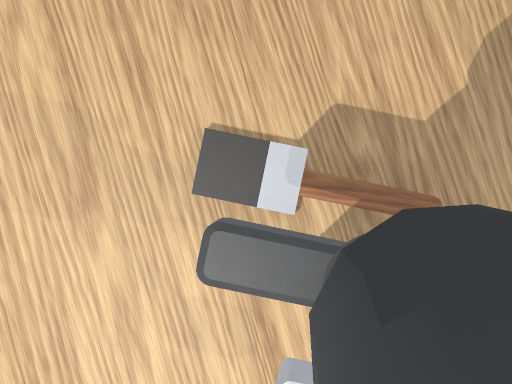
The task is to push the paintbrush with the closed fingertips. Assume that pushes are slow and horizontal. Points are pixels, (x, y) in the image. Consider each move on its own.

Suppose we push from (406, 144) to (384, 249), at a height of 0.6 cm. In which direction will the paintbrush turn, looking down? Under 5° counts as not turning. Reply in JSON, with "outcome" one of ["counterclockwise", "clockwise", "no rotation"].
{"outcome": "clockwise"}

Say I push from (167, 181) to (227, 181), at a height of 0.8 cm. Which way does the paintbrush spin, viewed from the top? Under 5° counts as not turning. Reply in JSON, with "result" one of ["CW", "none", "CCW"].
{"result": "none"}

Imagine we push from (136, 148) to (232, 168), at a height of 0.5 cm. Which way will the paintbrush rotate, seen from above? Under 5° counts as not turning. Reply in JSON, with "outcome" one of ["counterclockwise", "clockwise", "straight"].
{"outcome": "straight"}

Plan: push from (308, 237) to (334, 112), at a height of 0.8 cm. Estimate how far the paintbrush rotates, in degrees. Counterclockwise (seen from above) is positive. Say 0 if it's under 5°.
46

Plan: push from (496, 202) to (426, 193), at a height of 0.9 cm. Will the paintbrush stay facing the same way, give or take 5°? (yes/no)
yes

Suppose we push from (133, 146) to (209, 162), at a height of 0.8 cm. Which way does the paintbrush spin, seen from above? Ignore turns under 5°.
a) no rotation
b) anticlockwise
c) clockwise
a
